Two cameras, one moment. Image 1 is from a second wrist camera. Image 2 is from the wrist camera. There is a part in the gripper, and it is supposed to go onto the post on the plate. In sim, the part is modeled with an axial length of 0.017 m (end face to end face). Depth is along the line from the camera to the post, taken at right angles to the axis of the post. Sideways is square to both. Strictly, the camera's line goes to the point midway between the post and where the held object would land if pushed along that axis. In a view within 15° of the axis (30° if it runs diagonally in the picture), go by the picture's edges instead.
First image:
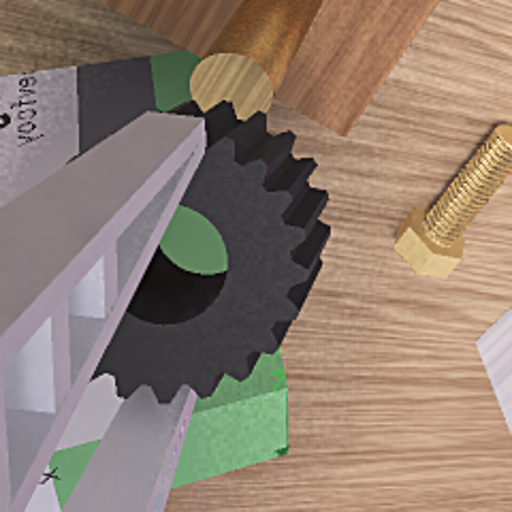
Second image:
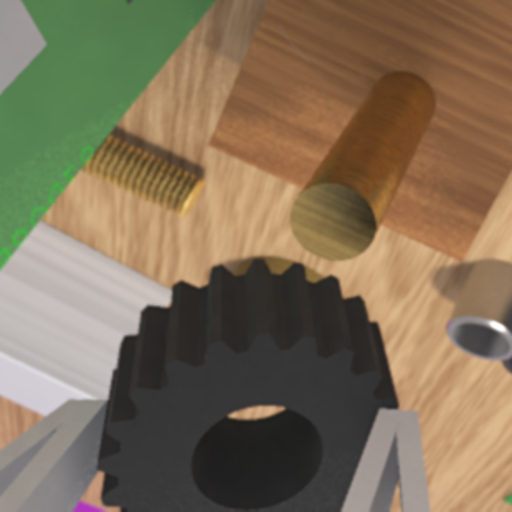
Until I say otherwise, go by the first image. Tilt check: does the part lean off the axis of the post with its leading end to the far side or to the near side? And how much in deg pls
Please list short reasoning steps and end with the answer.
Leading end at (207, 221)
10 mm back along its center line: (183, 246)
If it were straight, that would be at (181, 272)
The difference has a component of 21.4 px to the near side
At about 6.79 px/mm, that's 21.4 / 6.79 = 3.2 mm
Its back end leans asin(3.2 / 10) = 19° that way, so its leading end points to the far side
=> Far side, 19°
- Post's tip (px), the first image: (231, 89)
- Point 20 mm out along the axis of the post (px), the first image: (189, 160)
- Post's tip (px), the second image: (333, 222)
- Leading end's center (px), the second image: (254, 372)
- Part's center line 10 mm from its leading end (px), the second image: (256, 422)
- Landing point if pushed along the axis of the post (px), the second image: (321, 255)
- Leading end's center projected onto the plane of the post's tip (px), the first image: (266, 106)
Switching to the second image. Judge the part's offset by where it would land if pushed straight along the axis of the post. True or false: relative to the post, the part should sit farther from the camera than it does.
False
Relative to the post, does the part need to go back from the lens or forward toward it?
Forward toward the lens, 6.0 mm.
